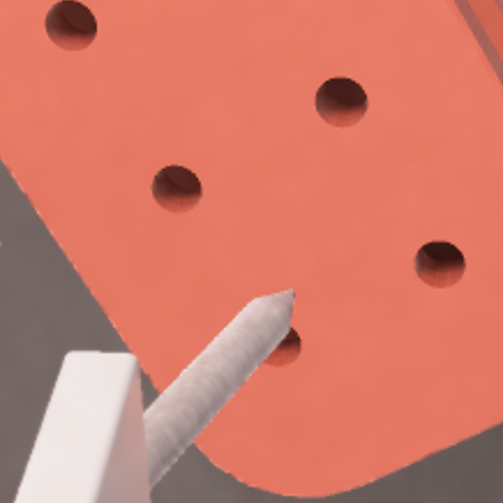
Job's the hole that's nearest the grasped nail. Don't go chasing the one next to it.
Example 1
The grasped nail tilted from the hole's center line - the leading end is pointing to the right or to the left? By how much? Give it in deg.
11° right
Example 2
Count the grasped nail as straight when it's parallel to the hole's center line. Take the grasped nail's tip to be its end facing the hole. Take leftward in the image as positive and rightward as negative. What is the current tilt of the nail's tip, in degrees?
-11°
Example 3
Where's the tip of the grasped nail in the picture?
[291, 292]
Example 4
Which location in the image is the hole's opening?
[341, 102]
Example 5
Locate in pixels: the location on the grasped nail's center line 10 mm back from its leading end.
[230, 359]
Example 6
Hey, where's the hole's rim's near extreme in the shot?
[350, 78]
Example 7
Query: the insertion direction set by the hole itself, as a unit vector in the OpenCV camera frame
[0.14, -0.40, 0.90]
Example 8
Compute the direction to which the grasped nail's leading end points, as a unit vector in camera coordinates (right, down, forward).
[0.32, -0.36, 0.88]
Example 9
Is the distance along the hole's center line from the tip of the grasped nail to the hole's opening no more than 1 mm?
no
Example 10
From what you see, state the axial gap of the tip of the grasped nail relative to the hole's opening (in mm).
33.4
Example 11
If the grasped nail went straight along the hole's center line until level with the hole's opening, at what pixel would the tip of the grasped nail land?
[358, 110]
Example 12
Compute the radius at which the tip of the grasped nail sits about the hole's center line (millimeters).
1.4
